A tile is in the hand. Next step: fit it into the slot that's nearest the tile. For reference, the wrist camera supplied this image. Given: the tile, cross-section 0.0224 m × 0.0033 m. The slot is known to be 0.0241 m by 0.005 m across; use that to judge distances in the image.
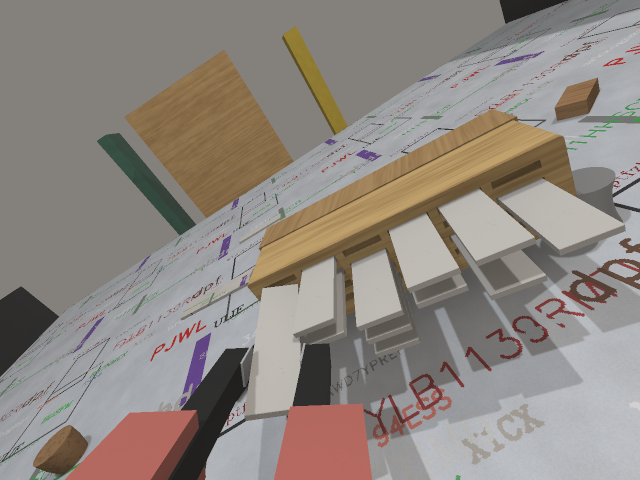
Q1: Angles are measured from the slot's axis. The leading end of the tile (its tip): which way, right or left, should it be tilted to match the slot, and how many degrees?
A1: Right, 5.9°
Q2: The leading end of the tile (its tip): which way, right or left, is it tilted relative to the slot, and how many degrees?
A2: Left, 5.9°
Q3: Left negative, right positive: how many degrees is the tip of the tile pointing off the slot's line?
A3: -5.9°
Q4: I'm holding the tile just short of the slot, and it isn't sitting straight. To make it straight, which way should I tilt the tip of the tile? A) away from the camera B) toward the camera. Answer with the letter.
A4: B
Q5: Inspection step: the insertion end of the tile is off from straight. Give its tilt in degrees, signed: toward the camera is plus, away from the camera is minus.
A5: -6.3°
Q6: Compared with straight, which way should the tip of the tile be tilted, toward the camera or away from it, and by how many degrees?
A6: Toward the camera, 6.3°
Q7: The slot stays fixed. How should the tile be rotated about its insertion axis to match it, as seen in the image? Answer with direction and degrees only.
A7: counterclockwise 24.8 degrees
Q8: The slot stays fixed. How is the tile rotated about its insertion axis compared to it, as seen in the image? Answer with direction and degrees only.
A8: clockwise 24.8 degrees
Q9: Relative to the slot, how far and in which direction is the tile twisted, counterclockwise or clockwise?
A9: It's twisted 24.8° clockwise.
